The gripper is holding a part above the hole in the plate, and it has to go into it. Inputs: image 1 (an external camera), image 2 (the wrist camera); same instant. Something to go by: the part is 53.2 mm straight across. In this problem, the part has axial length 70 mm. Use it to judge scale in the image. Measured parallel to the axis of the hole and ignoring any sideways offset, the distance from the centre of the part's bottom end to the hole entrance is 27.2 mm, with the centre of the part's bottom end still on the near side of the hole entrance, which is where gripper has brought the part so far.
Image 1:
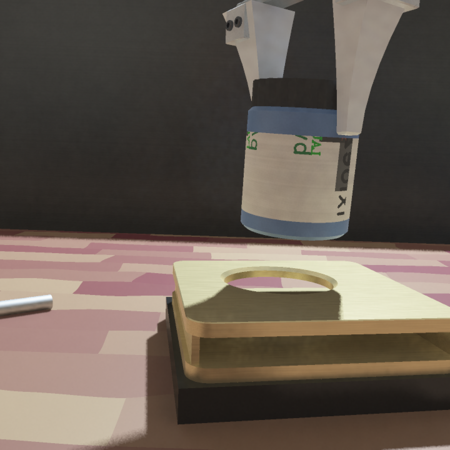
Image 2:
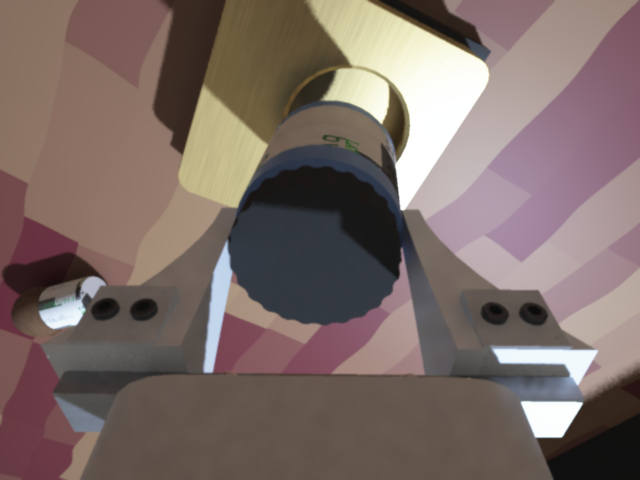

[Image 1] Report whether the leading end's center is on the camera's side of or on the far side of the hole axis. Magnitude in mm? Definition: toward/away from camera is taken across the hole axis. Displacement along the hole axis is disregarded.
camera's side, 3.9 mm
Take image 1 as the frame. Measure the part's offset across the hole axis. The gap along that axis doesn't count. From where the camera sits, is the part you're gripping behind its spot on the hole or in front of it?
In front
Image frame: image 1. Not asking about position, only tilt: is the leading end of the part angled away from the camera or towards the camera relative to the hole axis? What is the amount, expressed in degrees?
away, 5°
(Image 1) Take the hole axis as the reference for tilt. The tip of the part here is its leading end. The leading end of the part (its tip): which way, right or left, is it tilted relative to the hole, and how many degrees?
Left, 2°
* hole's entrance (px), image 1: (278, 278)
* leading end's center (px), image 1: (293, 228)
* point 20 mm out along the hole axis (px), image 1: (280, 240)
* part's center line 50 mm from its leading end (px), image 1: (302, 126)
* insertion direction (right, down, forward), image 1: [-0.03, 0.99, 0.12]
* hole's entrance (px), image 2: (345, 132)
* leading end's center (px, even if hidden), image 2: (331, 162)
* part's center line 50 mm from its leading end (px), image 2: (319, 226)
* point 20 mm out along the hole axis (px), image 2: (347, 150)
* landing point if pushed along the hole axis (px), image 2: (330, 136)
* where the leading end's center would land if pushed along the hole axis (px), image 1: (290, 281)
